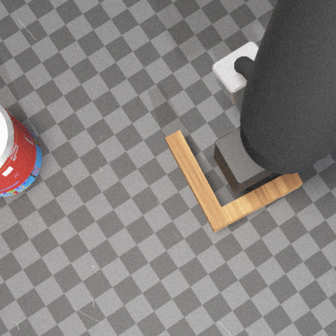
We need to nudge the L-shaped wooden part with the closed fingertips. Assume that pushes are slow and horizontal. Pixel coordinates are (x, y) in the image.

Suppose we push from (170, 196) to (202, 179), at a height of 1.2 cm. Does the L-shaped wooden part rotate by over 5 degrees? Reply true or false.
true
